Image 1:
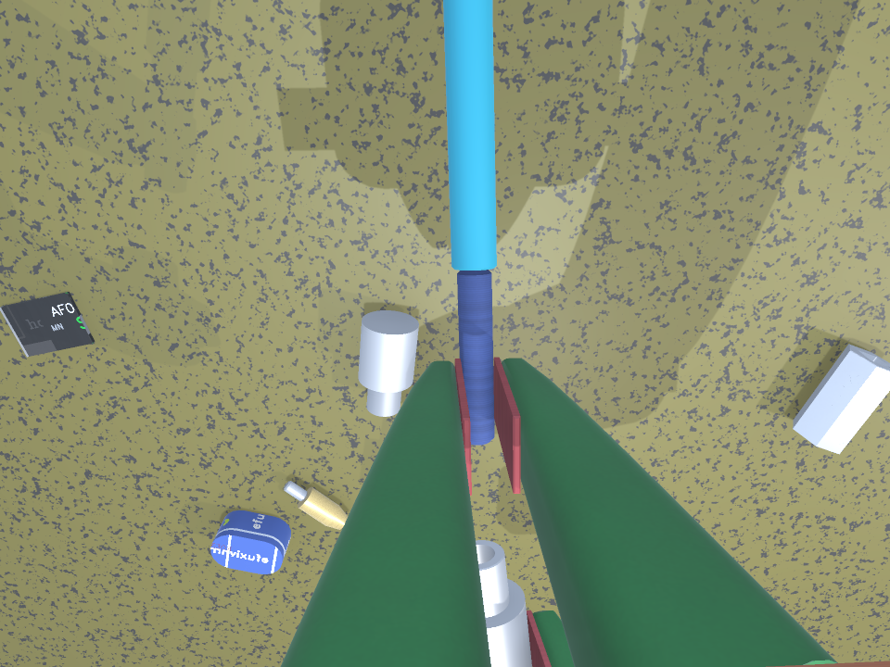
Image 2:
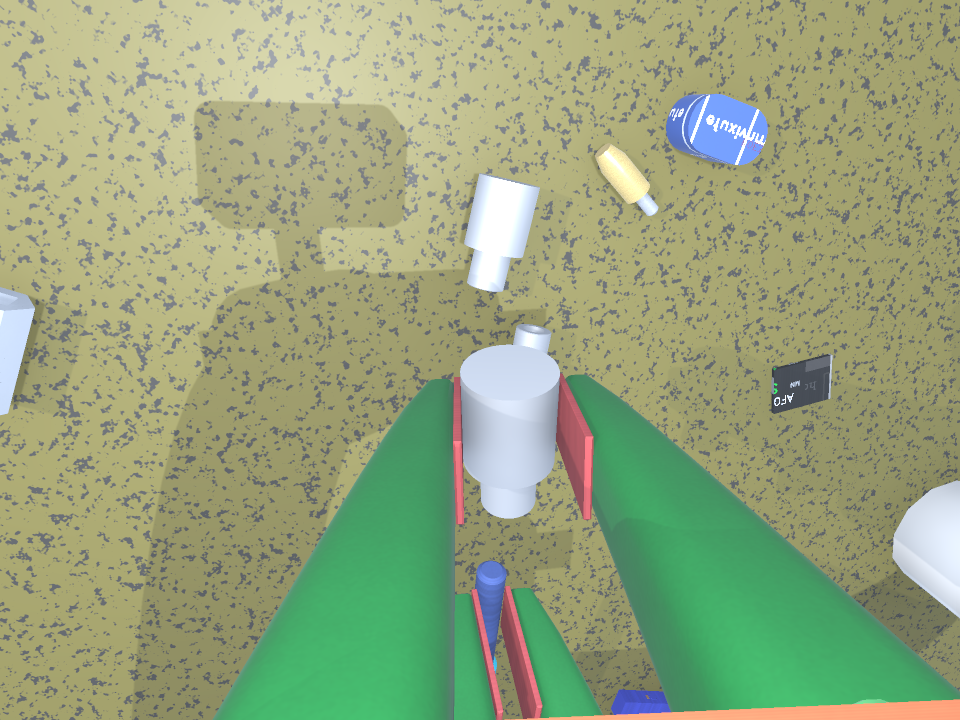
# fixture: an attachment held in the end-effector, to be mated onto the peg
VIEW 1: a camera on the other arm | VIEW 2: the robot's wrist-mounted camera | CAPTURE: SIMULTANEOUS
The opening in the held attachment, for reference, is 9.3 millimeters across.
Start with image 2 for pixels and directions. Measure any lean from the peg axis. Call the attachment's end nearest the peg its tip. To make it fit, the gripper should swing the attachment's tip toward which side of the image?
Left
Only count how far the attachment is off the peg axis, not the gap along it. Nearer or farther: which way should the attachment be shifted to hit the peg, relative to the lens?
Farther
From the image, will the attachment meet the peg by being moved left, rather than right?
Yes
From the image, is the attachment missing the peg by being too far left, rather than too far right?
No
